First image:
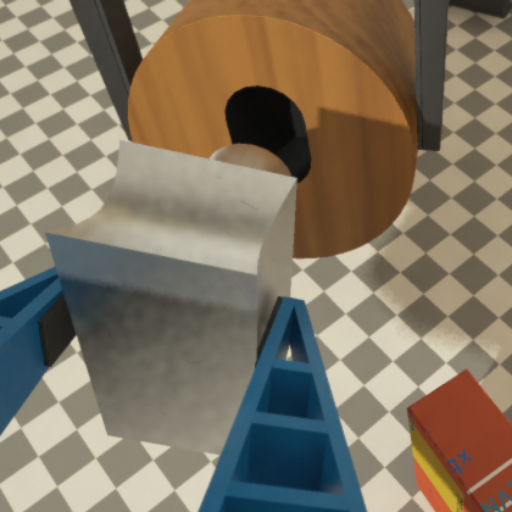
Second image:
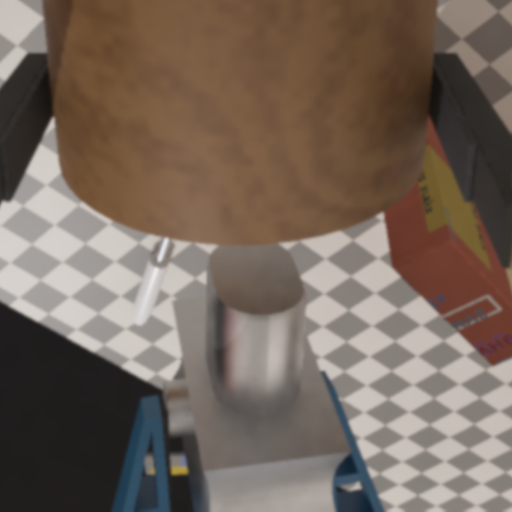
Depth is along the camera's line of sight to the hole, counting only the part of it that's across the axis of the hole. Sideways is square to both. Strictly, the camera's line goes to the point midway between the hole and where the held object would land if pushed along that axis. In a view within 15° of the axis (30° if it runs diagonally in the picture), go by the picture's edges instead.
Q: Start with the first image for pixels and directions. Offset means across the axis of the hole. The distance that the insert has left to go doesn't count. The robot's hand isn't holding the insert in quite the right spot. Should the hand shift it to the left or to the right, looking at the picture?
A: It should shift it to the left.
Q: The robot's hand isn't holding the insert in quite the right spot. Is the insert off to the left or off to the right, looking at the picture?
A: It's off to the right.
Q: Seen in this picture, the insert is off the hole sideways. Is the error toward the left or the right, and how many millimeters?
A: Toward the right, 1.5 mm
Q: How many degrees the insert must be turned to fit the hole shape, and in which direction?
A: 11° counterclockwise
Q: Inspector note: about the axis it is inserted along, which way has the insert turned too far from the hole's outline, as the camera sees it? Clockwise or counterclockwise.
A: clockwise
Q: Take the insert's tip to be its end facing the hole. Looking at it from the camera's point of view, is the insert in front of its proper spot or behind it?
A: front
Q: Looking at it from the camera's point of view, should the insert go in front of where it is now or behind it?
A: behind
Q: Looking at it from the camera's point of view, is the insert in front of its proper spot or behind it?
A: front
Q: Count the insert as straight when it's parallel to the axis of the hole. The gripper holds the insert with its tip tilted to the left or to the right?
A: The tip is tilted to the right.
